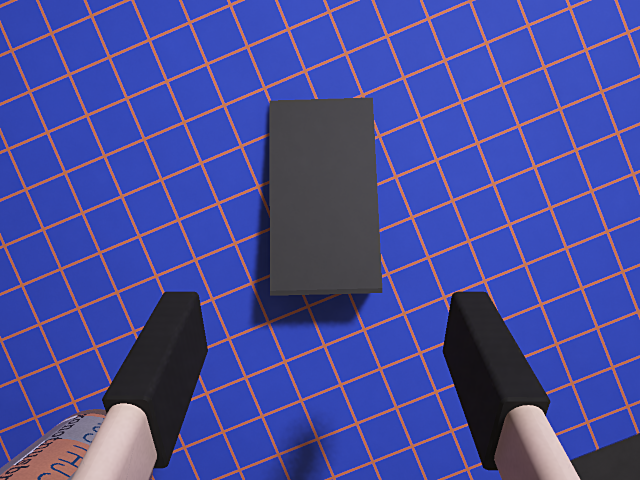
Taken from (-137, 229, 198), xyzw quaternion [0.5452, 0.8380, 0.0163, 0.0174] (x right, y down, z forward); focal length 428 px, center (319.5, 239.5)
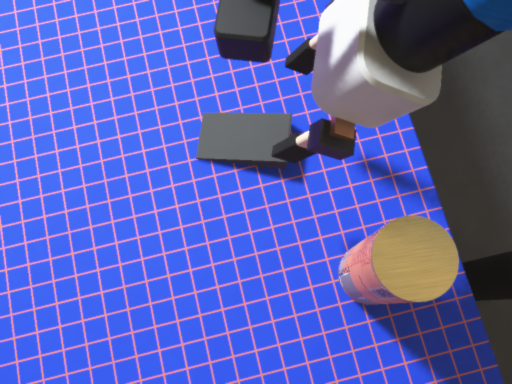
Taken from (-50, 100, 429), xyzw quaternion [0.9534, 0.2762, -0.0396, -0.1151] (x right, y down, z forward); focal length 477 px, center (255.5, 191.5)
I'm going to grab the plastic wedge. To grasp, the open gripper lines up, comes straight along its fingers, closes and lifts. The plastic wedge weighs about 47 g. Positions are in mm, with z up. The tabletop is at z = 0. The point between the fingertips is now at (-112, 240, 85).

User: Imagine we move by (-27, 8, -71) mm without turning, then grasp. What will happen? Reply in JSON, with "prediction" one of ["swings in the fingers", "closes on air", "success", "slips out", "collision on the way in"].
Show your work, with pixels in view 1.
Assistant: Open fingertips: (291, 235) and (443, 235)
Their height above the table: 14 mm
Way in: a finger hits the plastic wedge at (287, 269).
Answer: {"prediction": "collision on the way in"}
